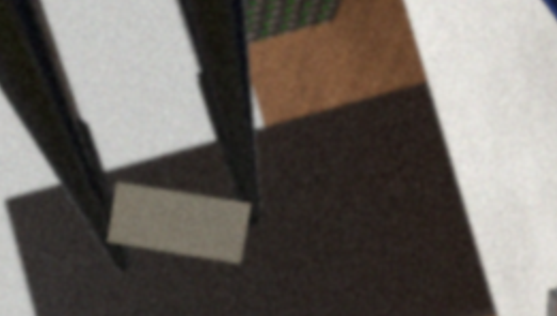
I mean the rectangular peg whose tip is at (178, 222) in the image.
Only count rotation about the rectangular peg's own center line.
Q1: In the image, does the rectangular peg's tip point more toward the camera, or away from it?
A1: toward
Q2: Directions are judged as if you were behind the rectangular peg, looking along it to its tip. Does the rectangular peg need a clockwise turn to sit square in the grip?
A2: yes
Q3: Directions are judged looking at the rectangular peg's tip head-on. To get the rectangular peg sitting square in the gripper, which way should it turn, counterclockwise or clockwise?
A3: counterclockwise
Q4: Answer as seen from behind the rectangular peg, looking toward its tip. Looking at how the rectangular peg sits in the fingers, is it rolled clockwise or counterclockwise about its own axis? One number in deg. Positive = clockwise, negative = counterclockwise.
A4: -29
